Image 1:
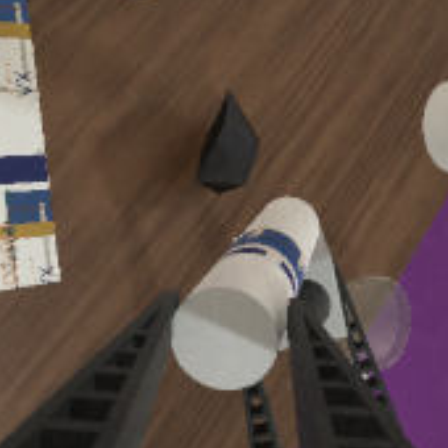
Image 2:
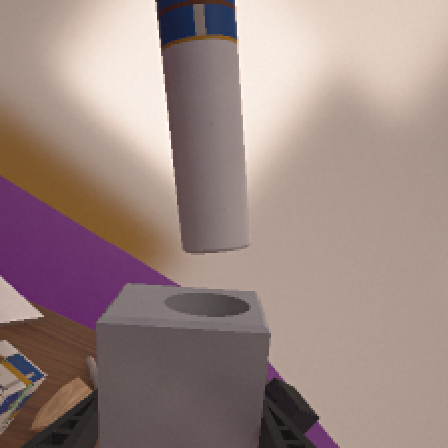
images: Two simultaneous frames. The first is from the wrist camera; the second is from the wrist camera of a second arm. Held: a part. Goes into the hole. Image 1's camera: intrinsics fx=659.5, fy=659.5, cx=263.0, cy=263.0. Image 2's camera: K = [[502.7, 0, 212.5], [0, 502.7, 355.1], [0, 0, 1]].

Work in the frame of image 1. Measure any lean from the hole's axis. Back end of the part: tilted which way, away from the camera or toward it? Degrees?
Toward the camera, 3°

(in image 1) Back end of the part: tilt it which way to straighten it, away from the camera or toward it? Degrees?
Away from the camera, 3°

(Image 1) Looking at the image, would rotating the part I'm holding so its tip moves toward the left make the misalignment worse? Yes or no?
No

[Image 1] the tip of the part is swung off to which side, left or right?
right

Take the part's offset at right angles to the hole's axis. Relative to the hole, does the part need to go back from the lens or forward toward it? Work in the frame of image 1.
Back from the lens, 32.6 mm.

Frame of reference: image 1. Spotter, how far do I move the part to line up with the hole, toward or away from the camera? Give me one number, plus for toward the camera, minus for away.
-32.6 mm
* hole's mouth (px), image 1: (301, 306)
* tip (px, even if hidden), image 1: (289, 226)
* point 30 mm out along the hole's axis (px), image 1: (307, 338)
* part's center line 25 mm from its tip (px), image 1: (279, 243)
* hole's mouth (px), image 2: (207, 304)
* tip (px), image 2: (216, 249)
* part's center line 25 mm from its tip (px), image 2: (209, 161)
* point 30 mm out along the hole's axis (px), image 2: (215, 176)
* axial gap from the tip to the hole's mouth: 8.2 mm
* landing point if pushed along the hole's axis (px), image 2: (215, 276)
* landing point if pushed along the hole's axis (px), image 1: (287, 221)
